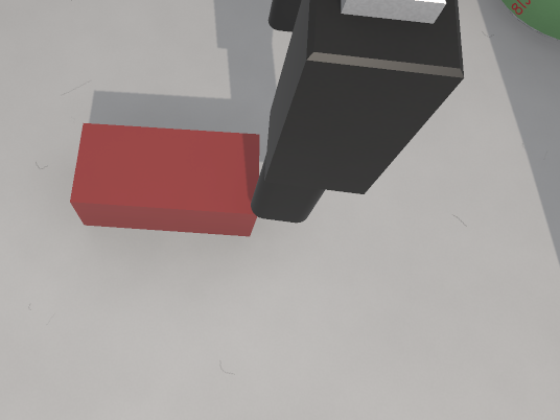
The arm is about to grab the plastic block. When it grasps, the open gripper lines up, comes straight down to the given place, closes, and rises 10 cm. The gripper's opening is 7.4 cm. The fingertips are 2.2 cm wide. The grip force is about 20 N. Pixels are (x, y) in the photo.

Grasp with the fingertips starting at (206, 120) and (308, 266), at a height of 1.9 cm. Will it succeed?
No.
